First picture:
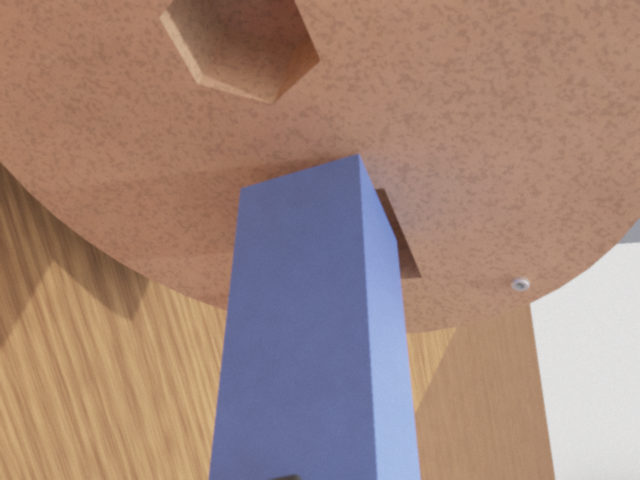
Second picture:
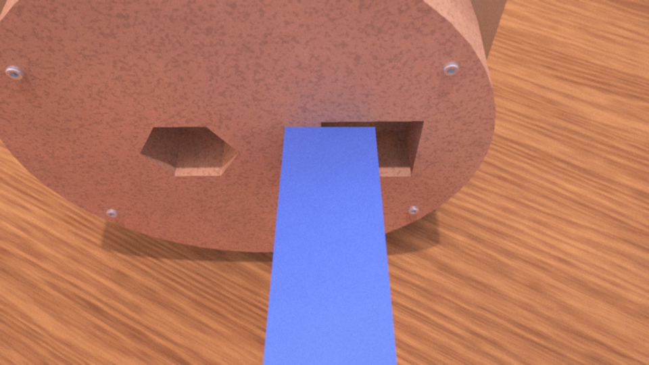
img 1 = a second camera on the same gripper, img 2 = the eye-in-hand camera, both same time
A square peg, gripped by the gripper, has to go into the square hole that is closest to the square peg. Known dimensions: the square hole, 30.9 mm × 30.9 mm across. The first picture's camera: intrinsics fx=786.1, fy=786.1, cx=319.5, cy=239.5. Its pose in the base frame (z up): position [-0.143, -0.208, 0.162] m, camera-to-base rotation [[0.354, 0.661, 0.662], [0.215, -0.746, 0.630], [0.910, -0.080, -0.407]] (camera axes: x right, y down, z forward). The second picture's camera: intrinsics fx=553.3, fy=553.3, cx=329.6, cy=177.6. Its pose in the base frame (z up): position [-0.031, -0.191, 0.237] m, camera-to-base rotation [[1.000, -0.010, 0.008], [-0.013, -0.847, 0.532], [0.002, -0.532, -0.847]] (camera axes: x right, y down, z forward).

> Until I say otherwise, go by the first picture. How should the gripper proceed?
Swing the square peg's rear end 11° left and 8° to the far side, pivoting on its tip. Shift the square peg 6.4 mm right and 11.0 mm to the far side. Then slide it straight in.
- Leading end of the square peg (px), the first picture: (321, 215)
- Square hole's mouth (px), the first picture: (342, 240)
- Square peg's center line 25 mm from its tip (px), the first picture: (321, 299)
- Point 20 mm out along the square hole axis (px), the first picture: (324, 308)
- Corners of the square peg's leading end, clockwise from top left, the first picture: (240, 188), (358, 153), (396, 240), (287, 269)
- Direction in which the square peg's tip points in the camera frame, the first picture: [0.00, -0.70, 0.72]
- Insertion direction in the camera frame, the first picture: [0.22, -0.75, 0.63]
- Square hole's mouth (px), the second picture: (369, 151)
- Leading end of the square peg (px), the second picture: (330, 160)
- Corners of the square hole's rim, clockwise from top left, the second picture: (320, 121), (424, 121), (411, 176), (321, 177)
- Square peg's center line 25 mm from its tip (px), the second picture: (330, 219)
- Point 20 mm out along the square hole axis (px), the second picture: (372, 205)
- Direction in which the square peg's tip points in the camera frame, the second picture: [0.00, -0.70, 0.72]
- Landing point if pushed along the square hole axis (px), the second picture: (329, 151)
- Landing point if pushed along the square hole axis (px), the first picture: (324, 204)
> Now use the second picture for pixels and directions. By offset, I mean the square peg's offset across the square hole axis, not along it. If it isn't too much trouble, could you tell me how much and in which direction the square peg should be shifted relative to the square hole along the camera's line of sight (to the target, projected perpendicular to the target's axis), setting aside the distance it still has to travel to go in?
0.8 mm away from the camera
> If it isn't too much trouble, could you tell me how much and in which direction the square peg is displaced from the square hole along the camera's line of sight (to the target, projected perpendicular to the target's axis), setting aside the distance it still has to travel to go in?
0.8 mm toward the camera
